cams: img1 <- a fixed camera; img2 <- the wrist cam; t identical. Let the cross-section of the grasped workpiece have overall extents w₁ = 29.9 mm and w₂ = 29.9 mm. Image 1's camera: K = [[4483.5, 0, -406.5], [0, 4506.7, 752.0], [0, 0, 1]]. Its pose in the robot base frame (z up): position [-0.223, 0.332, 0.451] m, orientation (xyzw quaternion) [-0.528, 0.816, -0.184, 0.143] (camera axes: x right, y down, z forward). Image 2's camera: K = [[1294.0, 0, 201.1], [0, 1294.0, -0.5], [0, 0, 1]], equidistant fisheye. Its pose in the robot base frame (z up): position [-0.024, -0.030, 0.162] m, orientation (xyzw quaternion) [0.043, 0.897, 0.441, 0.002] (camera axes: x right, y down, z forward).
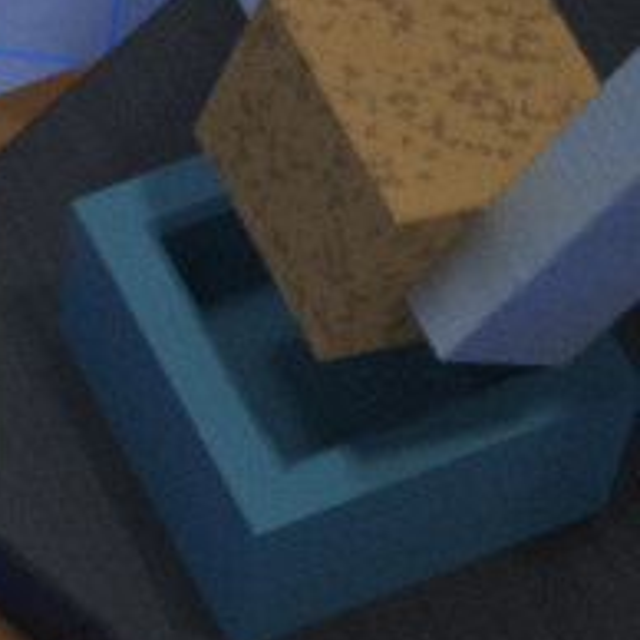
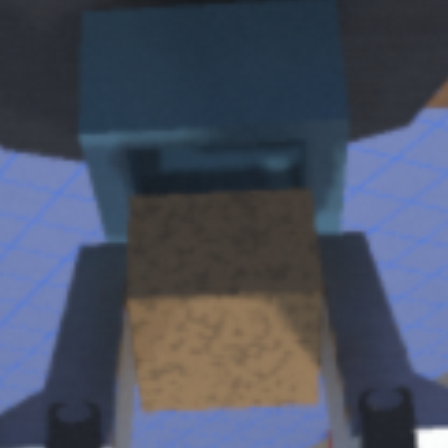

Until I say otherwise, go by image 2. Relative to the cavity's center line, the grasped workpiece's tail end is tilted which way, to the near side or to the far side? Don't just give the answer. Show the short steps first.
If it were straight, the grasped workpiece would be seen about 63° from end-on
It's seen about 48° from end-on
Its tail end leans 63 - 48 = 15° to the near side, so its leading end points to the far side
=> Near side

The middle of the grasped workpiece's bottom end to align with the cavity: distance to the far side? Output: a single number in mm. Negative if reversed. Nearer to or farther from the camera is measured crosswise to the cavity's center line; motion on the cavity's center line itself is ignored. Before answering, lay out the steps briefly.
Image 2: leading end at (222, 251), cavity at (219, 193)
Image 1: leading end at (378, 223), cavity at (353, 292)
Let g be the gap along the axis, d the offset away from image 2's camera, and s the offset to the right in image 2
s ≈ 0.0 mm
In image 2 it looks 10.1 mm out along the axis: 0.87 g + 0.49 d = 10.1
In image 1 it looks 1.1 mm across the axis (right is positive): -0.82 d + 0.57 s = 1.1
Solving: g = 12.4 mm, d = -1.3 mm
=> 1.3

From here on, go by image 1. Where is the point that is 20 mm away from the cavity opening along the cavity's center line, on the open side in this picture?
(375, 184)

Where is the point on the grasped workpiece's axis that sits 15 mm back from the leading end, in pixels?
(432, 128)

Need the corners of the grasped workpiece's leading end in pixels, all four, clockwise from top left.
(197, 135), (435, 93), (560, 310), (319, 359)

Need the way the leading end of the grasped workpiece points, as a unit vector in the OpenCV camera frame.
[-0.21, 0.53, 0.82]

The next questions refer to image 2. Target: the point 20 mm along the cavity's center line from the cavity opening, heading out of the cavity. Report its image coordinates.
(224, 295)

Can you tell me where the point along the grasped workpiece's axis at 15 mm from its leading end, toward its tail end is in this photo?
(225, 319)

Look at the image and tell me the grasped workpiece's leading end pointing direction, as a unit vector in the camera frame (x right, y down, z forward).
[-0.02, -0.60, 0.80]

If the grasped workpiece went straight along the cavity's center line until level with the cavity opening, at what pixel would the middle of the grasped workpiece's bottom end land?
(219, 189)

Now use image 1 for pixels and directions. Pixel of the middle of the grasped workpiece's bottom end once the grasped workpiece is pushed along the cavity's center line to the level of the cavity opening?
(365, 288)

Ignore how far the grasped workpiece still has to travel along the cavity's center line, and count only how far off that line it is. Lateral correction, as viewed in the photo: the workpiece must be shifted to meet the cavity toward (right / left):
Left
